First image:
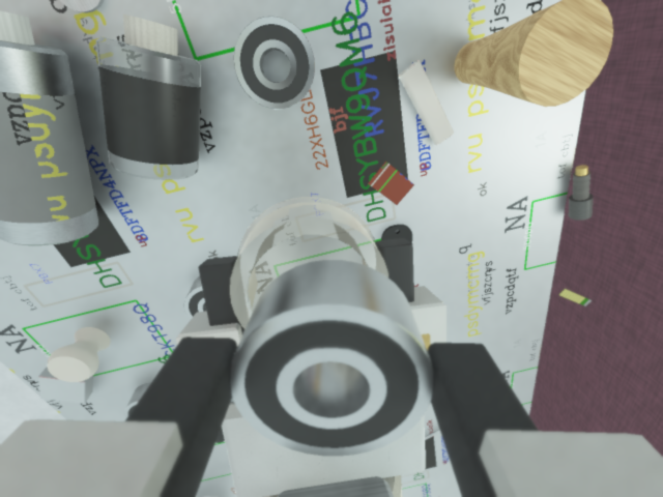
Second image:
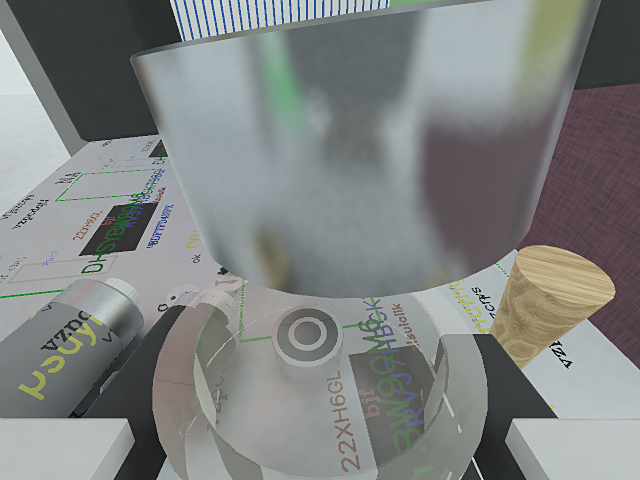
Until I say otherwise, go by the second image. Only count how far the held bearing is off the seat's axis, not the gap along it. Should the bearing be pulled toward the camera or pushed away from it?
pulled

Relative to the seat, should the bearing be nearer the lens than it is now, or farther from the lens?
Nearer

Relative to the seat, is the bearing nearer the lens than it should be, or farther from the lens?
Farther

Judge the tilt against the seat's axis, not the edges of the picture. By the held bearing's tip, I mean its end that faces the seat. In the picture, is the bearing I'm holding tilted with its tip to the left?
No

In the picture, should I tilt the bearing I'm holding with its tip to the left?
Yes

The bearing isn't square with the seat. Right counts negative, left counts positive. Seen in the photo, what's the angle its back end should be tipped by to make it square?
-6.6°

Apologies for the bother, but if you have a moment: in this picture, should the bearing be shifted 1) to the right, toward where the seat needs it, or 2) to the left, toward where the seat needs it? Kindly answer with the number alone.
2
